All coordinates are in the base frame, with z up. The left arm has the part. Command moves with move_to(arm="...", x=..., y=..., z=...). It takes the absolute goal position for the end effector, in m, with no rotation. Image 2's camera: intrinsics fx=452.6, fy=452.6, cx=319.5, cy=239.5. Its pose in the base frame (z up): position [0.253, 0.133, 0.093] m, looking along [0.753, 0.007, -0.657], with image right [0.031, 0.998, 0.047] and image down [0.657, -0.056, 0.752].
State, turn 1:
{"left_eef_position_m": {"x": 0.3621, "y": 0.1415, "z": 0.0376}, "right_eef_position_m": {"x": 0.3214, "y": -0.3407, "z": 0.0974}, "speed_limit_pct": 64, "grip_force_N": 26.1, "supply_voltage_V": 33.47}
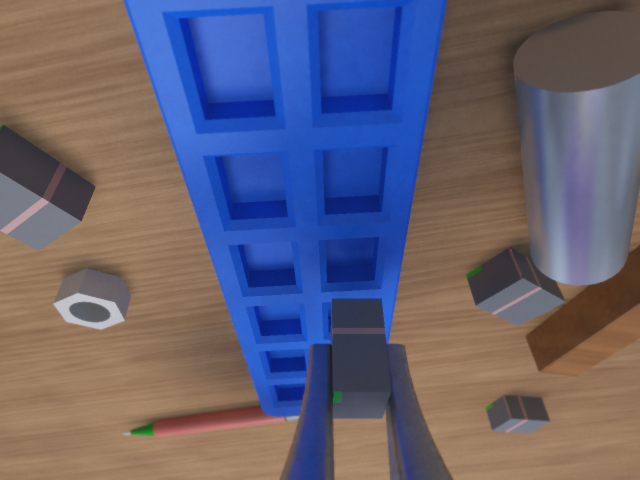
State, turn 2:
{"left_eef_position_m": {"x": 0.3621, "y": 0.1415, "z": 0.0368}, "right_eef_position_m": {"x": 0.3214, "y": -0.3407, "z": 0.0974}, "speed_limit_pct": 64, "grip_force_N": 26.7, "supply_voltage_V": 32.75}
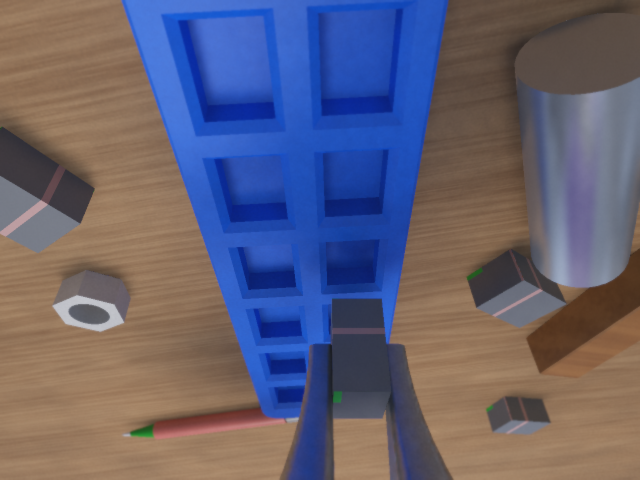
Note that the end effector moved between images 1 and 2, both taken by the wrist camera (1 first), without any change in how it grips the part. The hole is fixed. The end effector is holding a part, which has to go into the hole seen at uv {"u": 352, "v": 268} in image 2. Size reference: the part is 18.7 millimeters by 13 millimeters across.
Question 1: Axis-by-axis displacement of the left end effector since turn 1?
{"x": 0.0000, "y": 0.0000, "z": -0.0008}
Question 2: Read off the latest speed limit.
64%
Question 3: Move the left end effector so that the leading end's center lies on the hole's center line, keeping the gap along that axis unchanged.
move_to(arm="left", x=0.3537, y=0.1417, z=0.0368)
